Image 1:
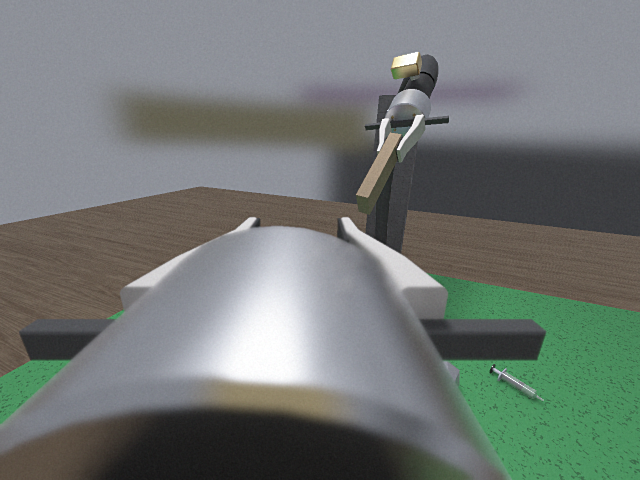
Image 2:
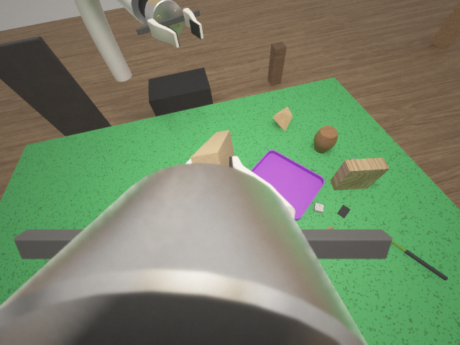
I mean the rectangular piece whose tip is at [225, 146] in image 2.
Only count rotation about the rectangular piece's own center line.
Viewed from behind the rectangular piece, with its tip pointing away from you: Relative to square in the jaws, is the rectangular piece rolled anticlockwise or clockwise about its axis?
Anticlockwise
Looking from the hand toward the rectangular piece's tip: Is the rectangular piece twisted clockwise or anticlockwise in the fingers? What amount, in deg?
Anticlockwise, 11 deg
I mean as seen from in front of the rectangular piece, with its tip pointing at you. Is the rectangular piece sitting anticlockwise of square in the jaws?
No
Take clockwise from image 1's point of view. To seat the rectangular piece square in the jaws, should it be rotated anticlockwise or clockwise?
Anticlockwise
